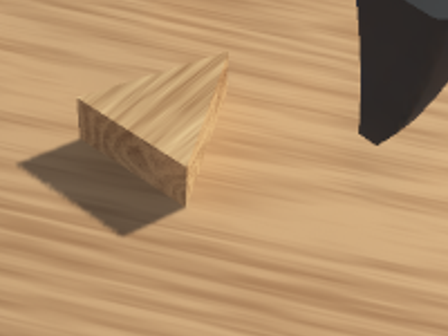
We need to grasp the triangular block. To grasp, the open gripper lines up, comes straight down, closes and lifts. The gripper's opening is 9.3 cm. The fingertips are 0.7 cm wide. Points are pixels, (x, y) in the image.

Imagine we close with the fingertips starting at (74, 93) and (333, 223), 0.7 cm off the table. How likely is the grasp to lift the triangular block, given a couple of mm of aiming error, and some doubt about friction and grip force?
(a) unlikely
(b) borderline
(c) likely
b
